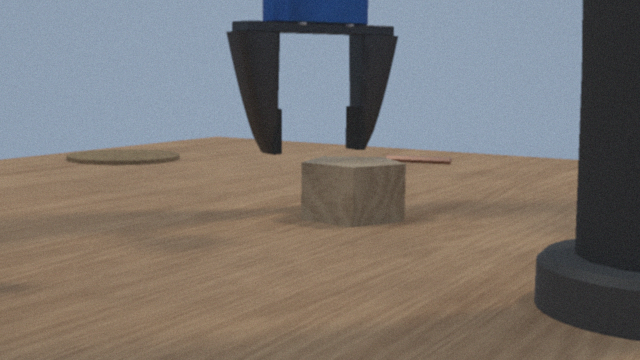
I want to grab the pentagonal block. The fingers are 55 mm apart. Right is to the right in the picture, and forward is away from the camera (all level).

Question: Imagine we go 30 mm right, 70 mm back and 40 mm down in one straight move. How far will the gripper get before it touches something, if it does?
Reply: About 9 mm
